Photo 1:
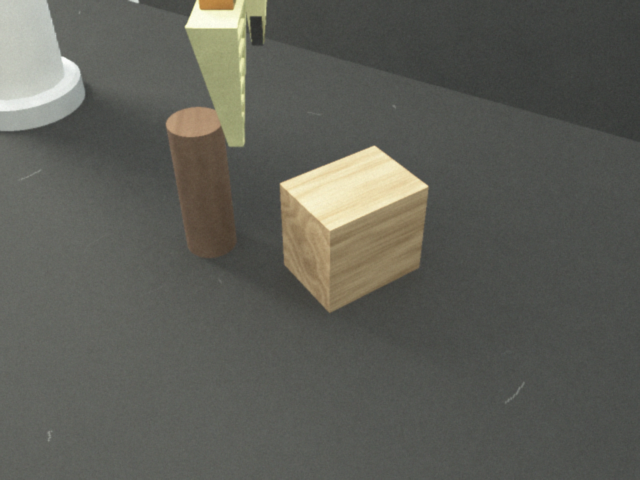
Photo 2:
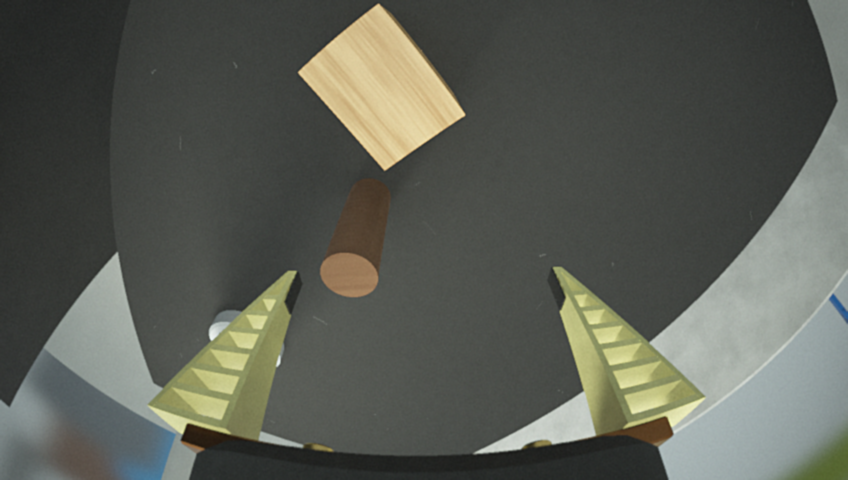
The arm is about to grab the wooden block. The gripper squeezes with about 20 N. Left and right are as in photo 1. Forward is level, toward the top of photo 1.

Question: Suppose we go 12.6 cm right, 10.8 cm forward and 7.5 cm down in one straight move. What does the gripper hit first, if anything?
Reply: Nothing
